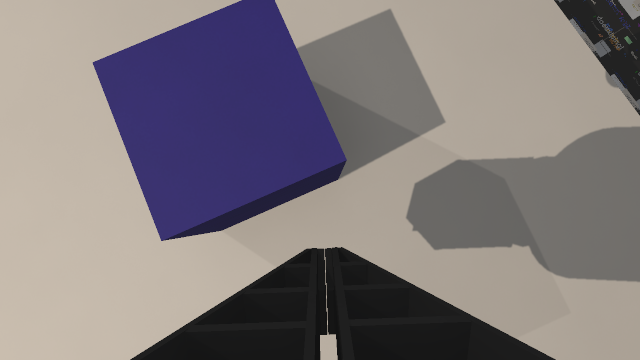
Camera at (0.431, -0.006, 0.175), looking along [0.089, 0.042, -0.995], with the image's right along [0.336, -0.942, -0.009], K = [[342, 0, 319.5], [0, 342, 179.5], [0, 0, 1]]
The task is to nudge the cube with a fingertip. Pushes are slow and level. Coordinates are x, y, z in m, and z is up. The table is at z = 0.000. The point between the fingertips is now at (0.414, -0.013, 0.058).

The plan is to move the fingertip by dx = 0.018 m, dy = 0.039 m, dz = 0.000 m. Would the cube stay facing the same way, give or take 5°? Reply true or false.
false

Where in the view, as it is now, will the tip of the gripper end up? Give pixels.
(234, 178)

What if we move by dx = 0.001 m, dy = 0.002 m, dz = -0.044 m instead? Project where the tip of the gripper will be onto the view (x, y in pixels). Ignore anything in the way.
(320, 249)

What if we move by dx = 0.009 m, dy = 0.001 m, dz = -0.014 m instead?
(331, 237)
